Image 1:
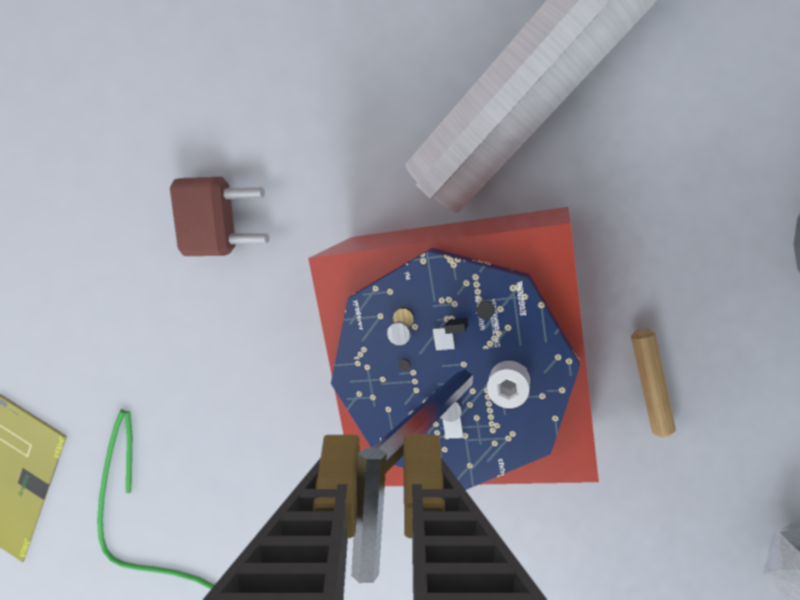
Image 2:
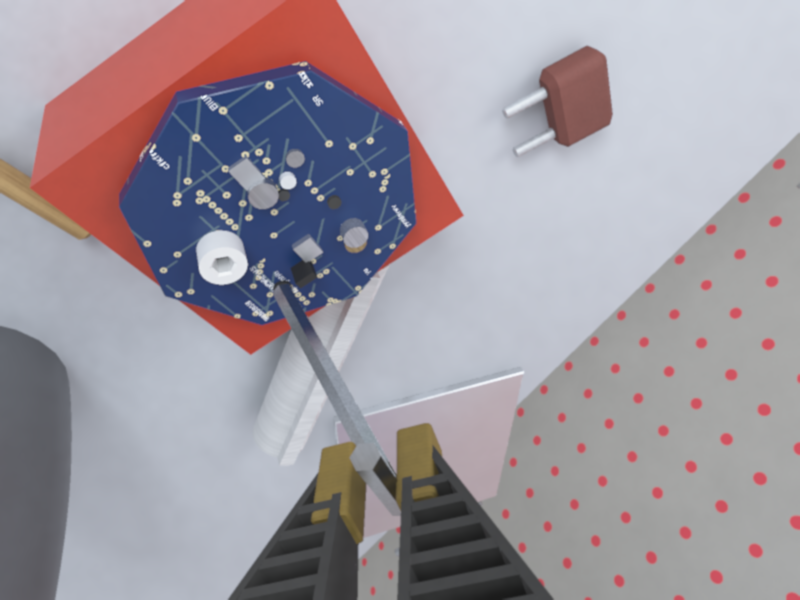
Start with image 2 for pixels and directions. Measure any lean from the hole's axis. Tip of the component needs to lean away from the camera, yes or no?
Yes

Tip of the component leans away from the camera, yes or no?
No

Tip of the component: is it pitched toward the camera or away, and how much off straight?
Toward, 3°

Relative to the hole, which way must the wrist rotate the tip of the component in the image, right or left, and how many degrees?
Right, 9 degrees

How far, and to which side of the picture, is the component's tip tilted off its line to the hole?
9° to the left

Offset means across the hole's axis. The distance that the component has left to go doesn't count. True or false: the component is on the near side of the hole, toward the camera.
False

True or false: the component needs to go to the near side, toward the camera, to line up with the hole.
True

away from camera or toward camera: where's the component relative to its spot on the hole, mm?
away from camera, 3.1 mm

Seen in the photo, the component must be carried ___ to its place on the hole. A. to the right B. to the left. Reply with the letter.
B

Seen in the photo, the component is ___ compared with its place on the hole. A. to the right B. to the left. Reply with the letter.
A

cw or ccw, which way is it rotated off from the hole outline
cw

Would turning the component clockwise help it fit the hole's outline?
No.

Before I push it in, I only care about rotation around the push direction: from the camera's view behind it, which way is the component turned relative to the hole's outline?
Clockwise
